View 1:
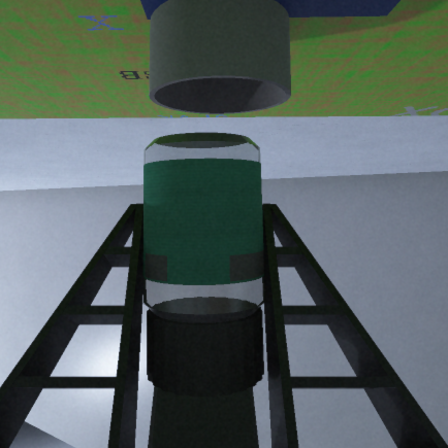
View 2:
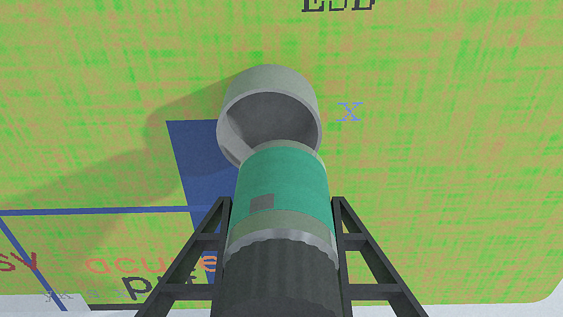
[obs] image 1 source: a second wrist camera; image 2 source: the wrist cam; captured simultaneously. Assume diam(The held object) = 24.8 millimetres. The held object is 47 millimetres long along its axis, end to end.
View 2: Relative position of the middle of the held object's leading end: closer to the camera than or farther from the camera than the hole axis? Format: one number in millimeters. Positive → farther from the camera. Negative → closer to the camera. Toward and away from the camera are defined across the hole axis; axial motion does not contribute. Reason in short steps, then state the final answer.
View 2: leading end at (282, 171), hole at (269, 136)
View 1: leading end at (201, 141), hole at (219, 98)
Let g be the gap along the axis, d the offset away from view 2's camera, and s the offset to the right in view 2
s ≈ 4.2 mm
In view 2 it looks 9.9 mm out along the axis: 0.54 g + 0.84 d - 0.03 s = 9.9
In view 1 it looks 9.1 mm out along the axis: 0.96 g - 0.26 d - 0.02 s = 9.1
Solving: g = 10.9 mm, d = 4.9 mm
So: 4.9
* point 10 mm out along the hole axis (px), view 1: (219, 140)
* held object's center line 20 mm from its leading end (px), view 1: (203, 235)
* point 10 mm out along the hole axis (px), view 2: (268, 155)
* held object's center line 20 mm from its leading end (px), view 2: (281, 222)
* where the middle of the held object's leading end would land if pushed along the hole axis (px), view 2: (282, 149)
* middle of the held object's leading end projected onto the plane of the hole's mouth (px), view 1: (201, 92)
